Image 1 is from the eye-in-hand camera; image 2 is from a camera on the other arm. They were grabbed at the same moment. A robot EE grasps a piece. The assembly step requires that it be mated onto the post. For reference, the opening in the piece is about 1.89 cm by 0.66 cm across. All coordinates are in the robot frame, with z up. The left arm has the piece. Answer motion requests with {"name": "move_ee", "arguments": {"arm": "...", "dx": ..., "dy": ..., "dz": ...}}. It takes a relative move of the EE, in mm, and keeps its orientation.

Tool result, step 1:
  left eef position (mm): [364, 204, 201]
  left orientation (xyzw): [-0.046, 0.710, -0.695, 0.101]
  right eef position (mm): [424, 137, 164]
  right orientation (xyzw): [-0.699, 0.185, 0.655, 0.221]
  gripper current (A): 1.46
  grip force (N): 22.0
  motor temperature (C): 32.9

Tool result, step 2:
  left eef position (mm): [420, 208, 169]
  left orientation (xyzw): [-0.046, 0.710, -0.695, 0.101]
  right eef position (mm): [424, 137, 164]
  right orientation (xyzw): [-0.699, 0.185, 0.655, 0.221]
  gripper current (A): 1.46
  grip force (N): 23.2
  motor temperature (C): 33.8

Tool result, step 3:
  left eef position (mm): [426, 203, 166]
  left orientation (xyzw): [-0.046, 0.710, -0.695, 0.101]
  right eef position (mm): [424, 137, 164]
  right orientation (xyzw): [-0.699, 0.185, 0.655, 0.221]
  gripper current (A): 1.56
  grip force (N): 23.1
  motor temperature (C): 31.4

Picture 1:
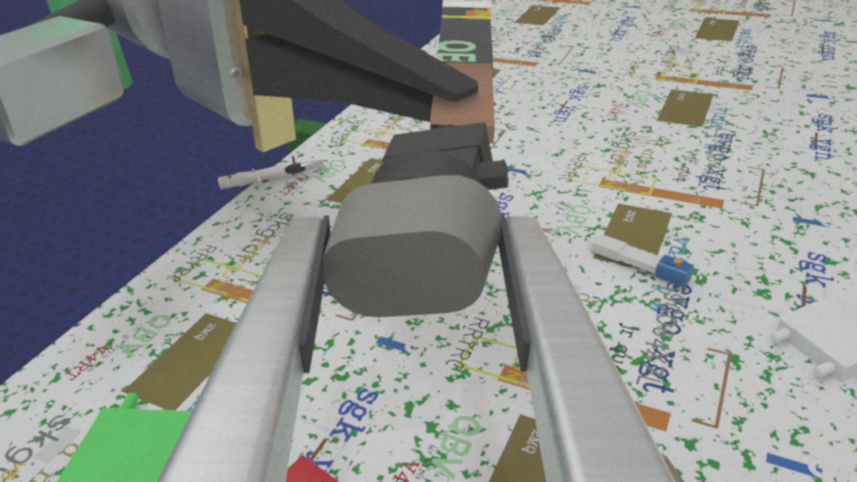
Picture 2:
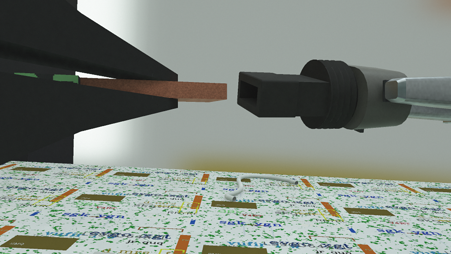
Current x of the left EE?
426
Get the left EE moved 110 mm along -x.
{"name": "move_ee", "arguments": {"arm": "left", "dx": -110, "dy": 0, "dz": 0}}
